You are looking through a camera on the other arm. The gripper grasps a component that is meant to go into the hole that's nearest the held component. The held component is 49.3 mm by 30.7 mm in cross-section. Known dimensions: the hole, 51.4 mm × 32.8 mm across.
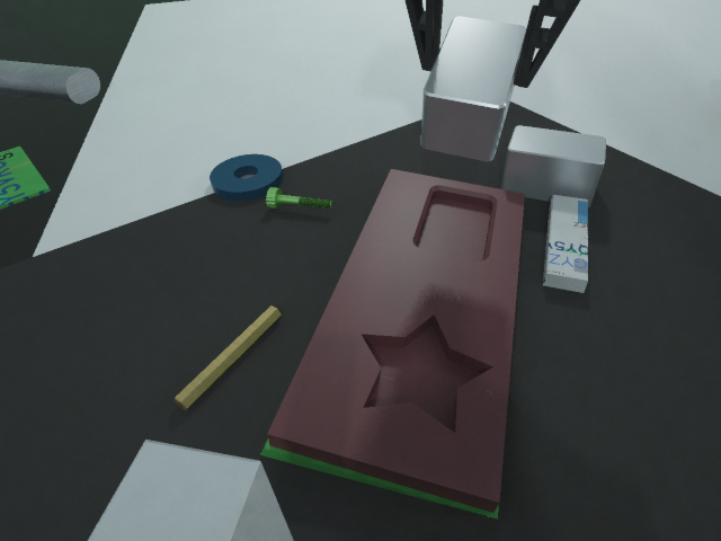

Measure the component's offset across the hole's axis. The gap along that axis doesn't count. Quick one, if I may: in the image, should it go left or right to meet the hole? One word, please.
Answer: right

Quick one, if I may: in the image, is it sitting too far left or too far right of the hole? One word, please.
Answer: left

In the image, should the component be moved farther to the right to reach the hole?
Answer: Yes

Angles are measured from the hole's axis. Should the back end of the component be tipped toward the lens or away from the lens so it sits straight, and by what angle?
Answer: Away from the lens, 16.6°

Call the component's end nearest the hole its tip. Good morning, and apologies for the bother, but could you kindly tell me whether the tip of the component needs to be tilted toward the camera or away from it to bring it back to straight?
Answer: Toward

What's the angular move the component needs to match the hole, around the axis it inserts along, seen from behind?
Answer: 3.3 degrees counterclockwise

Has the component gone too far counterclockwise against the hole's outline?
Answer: No

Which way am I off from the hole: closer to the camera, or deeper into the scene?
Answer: Deeper into the scene.

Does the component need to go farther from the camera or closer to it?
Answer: Closer to the camera, by 2.3 mm.
